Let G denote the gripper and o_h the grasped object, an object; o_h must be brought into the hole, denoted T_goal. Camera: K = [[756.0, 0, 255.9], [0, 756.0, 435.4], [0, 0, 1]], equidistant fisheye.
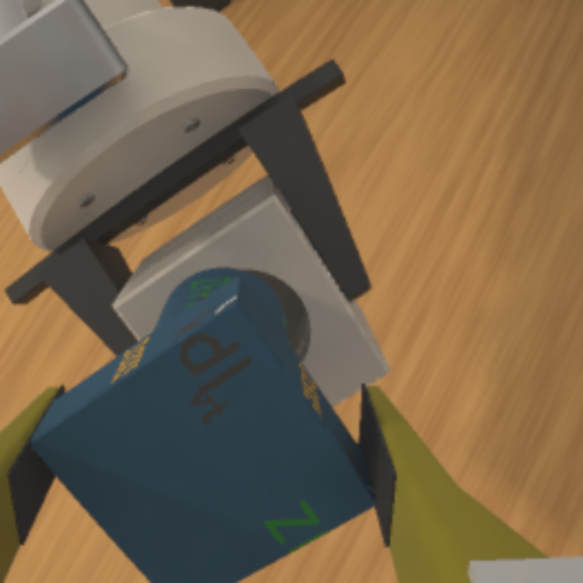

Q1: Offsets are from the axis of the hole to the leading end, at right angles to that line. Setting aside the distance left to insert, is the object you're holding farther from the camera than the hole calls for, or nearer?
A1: Nearer

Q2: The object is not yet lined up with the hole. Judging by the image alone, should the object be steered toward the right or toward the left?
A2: Toward the right
